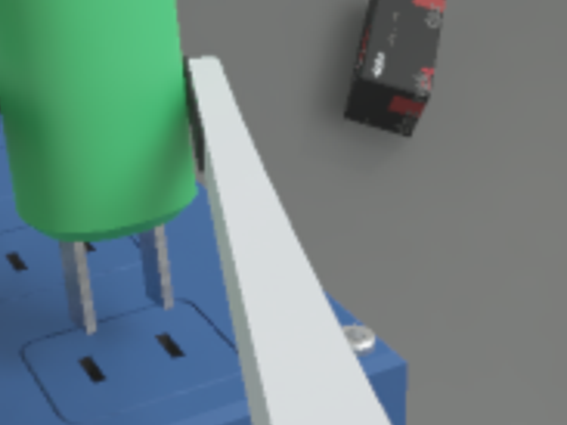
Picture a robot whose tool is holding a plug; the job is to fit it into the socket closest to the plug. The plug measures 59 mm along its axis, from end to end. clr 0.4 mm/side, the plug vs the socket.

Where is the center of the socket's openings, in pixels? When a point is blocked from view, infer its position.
(131, 357)
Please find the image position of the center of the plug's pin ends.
(122, 315)
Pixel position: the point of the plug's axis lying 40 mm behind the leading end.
(86, 54)
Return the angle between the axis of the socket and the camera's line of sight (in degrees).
56°
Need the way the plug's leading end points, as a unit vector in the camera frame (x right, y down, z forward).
[0.13, 0.95, 0.29]
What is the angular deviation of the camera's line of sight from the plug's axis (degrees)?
66°
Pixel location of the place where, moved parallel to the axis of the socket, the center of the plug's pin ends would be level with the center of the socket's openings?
(125, 350)
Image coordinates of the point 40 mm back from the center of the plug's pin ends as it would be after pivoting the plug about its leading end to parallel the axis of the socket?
(99, 64)
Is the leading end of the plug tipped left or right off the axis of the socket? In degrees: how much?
Right, 2°
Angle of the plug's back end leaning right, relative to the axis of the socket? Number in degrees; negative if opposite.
-2
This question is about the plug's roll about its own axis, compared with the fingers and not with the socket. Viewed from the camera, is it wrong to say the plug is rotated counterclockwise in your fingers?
No
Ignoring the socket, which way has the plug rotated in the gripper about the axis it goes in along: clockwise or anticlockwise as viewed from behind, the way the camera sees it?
anticlockwise
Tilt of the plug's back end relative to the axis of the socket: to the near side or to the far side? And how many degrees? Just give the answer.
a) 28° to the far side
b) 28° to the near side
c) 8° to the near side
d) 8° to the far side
d
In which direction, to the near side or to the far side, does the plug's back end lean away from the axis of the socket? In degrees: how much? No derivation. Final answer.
Far side, 8°
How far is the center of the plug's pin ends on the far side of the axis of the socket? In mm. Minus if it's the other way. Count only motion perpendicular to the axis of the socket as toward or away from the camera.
2
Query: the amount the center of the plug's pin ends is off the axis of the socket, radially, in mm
2 mm
